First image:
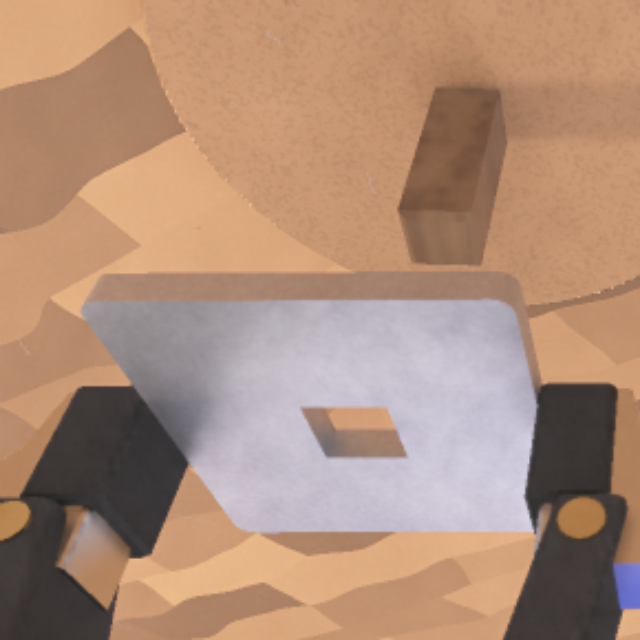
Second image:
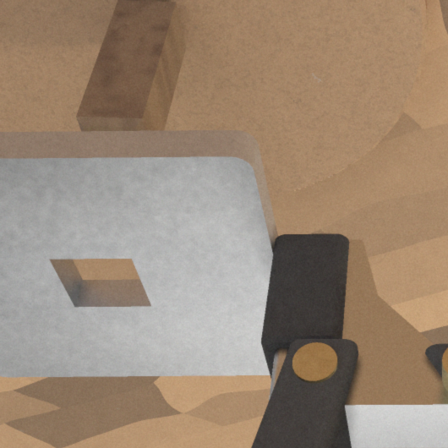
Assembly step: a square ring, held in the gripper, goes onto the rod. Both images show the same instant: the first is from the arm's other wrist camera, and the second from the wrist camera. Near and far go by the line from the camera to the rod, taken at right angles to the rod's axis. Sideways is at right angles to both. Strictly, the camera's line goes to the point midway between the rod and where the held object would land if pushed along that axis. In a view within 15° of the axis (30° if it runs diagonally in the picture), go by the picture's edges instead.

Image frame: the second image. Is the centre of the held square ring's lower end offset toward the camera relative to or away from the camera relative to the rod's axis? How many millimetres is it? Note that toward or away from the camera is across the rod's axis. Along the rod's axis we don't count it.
toward, 5.8 mm

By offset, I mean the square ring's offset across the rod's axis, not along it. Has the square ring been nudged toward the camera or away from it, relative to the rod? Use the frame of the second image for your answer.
Toward it

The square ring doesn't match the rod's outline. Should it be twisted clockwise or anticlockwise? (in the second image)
clockwise

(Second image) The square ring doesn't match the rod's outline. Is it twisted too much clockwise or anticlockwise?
anticlockwise
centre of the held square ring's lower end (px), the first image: [364, 404]
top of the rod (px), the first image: [439, 243]
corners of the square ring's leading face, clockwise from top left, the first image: [89, 271], [518, 269], [569, 503], [249, 505]
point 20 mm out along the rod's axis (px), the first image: [408, 361]
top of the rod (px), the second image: [115, 145]
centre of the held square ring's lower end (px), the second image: [109, 256]
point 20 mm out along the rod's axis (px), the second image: [80, 256]
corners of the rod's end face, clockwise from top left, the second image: [82, 125], [135, 127], [146, 164], [95, 162]
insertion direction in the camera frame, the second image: [0.00, -0.77, 0.63]
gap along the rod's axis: 23.1 mm
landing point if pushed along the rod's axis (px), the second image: [147, 125]
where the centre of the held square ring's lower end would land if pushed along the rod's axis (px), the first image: [403, 265]

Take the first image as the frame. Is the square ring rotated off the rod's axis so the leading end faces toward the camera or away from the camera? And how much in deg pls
toward, 0.1°

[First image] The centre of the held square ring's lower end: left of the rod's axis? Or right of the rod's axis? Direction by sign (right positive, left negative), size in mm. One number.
-3.5

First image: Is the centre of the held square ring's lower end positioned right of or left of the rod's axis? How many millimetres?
left, 3.5 mm
